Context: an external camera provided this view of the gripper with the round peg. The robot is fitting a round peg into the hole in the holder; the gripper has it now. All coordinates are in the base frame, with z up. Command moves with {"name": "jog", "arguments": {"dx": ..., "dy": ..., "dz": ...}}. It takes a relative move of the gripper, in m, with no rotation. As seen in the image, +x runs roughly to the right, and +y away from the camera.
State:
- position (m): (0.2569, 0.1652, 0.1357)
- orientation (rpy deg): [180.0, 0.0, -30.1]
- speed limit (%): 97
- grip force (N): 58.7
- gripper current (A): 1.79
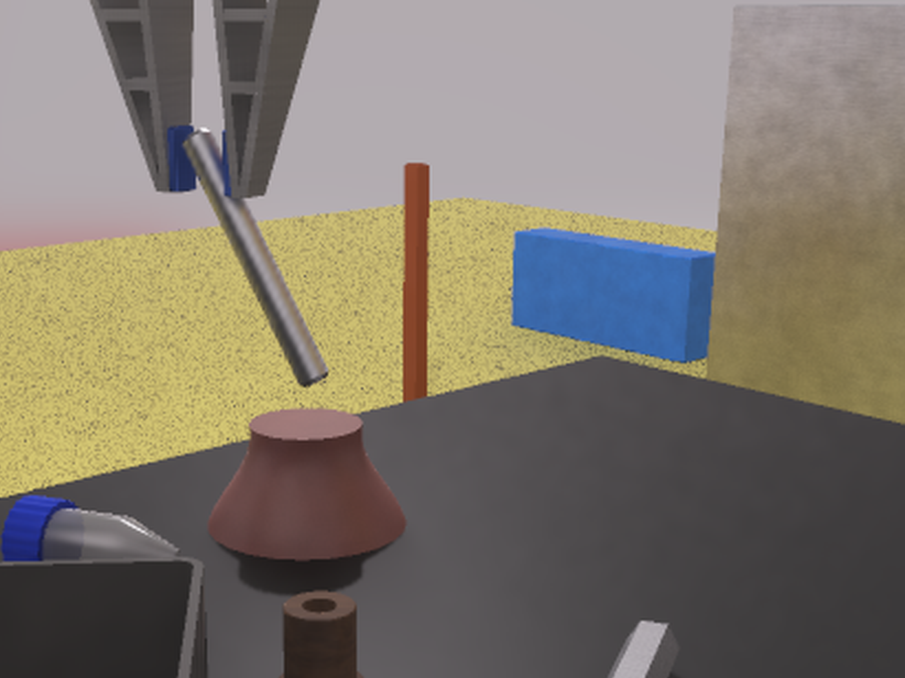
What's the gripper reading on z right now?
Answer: 0.1357
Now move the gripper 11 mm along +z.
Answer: {"name": "jog", "arguments": {"dx": 0.0000, "dy": 0.0000, "dz": 0.0110}}
